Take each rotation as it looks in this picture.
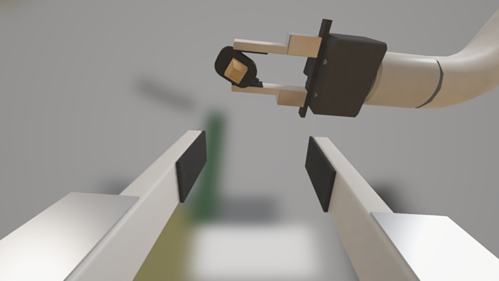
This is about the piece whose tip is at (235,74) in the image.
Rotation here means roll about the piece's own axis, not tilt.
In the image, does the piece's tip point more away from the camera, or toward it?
Toward
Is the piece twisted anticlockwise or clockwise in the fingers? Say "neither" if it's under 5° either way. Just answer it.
Clockwise
